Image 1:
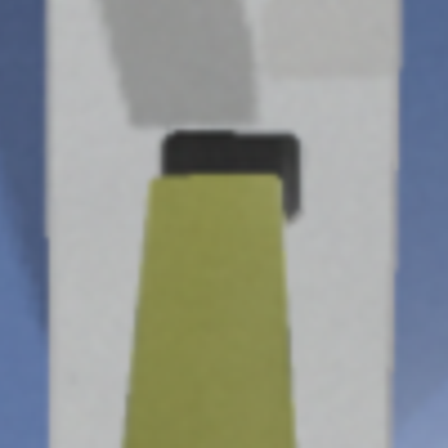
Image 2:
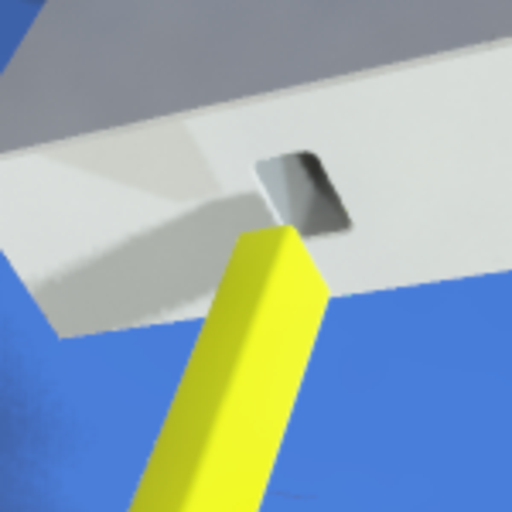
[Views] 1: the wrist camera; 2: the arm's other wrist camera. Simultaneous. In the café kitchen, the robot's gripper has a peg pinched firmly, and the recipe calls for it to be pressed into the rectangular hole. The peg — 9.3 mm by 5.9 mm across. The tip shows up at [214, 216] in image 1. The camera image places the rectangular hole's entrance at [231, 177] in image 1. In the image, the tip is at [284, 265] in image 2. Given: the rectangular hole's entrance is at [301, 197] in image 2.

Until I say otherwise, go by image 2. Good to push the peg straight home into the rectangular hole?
Not yet. Move the peg 0.6 mm left and 1.0 mm toward the camera. Then slide it straight in.
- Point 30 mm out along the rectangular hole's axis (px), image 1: [234, 344]
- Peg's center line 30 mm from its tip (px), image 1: [211, 396]
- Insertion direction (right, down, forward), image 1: [-0.01, -0.21, 0.98]
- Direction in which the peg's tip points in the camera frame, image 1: [0.00, -0.20, 0.98]
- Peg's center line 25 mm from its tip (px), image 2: [210, 467]
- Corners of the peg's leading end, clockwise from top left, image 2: [235, 233], [291, 223], [332, 296], [277, 304]
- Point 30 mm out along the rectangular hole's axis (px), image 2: [218, 425]
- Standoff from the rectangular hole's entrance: 8.4 mm
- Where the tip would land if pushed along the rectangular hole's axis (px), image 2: [305, 207]
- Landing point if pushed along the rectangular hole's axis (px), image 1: [214, 175]
